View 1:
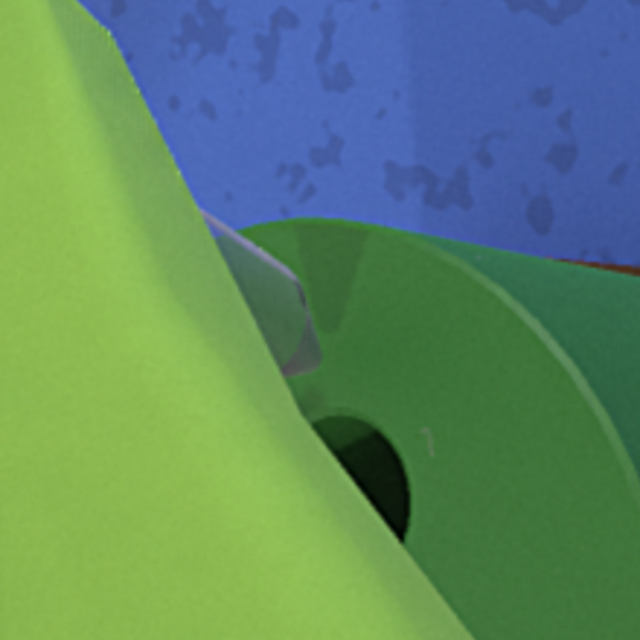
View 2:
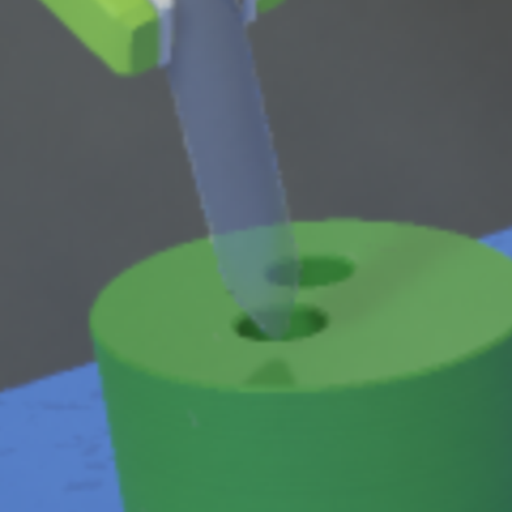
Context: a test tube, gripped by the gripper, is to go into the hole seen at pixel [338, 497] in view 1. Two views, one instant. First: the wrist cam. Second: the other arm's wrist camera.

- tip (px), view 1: (308, 357)
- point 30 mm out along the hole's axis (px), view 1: (116, 491)
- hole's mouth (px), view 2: (280, 321)
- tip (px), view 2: (277, 333)
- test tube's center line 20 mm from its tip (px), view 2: (247, 215)
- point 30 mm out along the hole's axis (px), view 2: (258, 123)
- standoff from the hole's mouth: 3.0 mm
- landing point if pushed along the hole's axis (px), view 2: (279, 352)
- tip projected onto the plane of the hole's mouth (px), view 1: (328, 359)
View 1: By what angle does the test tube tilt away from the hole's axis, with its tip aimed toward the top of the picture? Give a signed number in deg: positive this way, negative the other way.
-14
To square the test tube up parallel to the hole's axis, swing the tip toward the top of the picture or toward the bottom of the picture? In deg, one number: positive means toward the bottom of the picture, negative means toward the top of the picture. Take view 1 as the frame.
-14
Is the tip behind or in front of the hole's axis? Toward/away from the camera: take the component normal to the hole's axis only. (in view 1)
behind
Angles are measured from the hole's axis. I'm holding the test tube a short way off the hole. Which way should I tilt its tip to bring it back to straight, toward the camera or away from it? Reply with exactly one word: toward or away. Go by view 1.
toward
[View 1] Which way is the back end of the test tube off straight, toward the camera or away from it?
Toward the camera, by 4°.
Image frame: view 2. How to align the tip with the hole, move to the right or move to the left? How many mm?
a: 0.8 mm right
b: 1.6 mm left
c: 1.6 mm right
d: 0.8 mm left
a
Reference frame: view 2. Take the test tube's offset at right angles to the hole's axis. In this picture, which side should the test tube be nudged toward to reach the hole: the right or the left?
It should be nudged toward the right.
